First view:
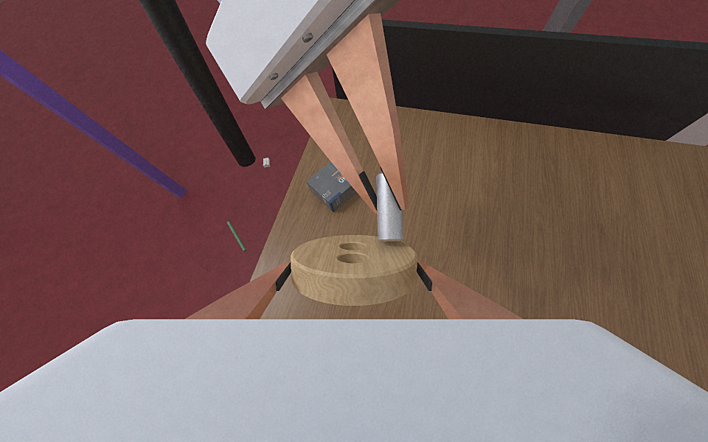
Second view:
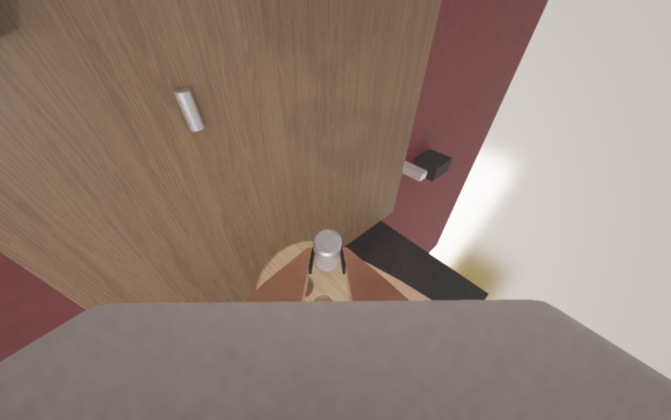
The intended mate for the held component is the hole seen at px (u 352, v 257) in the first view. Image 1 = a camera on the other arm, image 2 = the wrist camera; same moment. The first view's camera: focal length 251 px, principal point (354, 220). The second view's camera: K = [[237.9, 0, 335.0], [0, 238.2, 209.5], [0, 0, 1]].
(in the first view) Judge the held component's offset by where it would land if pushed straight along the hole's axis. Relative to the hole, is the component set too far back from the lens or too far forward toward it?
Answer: Too far back from the lens, 24.0 mm.
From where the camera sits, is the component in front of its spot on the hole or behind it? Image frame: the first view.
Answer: behind
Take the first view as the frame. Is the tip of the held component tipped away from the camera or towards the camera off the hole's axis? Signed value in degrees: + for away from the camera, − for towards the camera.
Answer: -18
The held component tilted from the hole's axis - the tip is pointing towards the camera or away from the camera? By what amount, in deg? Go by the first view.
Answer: 18° towards
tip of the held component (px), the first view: (390, 241)
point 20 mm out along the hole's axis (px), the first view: (352, 223)
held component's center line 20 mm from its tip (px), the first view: (389, 211)
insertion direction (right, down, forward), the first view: [0.00, 0.98, 0.20]
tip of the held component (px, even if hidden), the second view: (327, 260)
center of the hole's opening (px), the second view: (323, 307)
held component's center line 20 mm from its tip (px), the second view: (327, 253)
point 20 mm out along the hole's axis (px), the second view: (330, 311)
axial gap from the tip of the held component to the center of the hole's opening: 3.1 mm
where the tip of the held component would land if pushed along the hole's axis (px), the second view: (326, 260)
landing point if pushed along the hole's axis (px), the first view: (390, 246)
